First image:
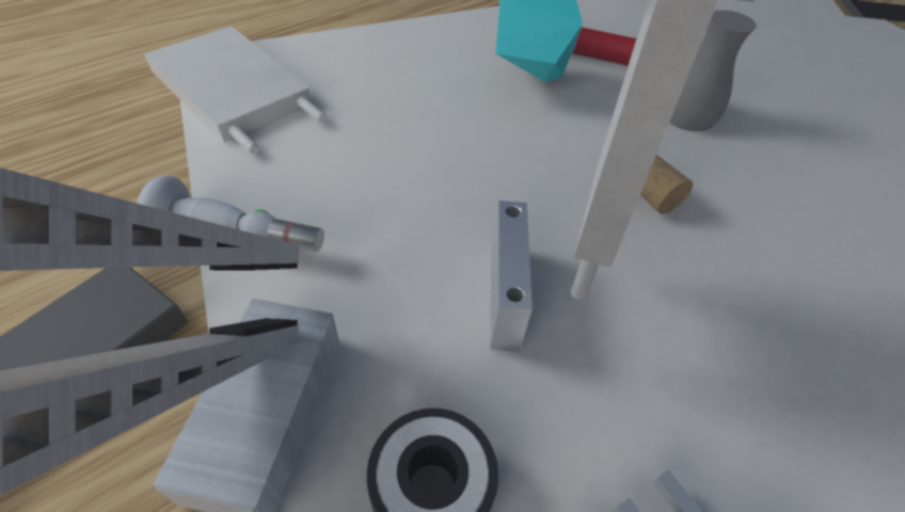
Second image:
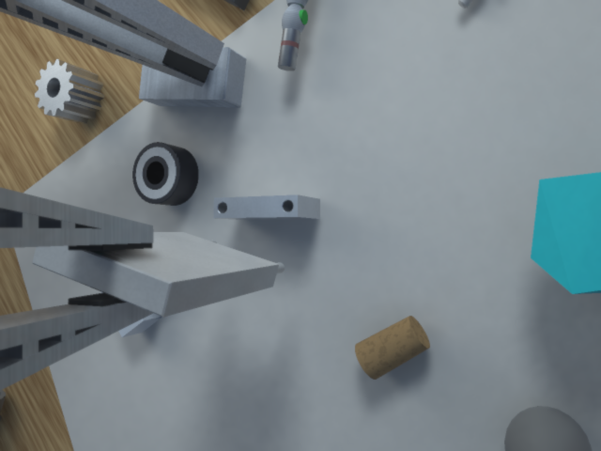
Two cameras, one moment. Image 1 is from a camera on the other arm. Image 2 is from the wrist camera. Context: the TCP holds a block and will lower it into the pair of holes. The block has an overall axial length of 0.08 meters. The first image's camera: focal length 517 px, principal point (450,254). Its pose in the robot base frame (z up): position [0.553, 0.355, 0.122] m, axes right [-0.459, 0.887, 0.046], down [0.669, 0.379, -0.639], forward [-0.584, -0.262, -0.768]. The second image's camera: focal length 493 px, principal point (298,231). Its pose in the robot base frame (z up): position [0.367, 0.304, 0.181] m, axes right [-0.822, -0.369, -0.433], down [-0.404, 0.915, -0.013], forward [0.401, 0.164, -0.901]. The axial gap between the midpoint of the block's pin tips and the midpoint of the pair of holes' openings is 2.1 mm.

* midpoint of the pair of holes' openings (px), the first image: (514,250)

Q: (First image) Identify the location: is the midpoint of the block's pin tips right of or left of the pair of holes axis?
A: right
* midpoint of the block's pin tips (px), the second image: (246,256)
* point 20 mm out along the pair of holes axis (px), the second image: (224,203)
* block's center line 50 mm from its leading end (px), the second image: (171,264)
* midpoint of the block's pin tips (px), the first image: (587,256)
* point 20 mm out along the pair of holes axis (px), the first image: (525,196)

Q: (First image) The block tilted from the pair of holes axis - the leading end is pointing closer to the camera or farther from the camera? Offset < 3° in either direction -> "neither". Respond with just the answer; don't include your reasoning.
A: closer

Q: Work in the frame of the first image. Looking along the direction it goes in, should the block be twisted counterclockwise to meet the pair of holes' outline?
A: Yes.

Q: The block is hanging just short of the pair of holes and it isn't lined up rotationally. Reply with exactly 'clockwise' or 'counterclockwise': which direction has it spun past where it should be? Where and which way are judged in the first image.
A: clockwise
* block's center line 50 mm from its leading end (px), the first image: (650,76)
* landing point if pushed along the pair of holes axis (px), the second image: (248,256)
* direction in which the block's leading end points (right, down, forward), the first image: [-0.07, 0.72, 0.69]

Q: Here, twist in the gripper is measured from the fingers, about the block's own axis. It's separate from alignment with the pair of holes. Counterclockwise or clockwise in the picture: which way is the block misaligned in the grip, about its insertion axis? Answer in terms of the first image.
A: clockwise
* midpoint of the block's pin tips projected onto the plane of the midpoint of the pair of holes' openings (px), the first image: (585,261)
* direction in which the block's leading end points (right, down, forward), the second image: [0.33, 0.00, 0.94]
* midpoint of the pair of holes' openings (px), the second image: (253,207)
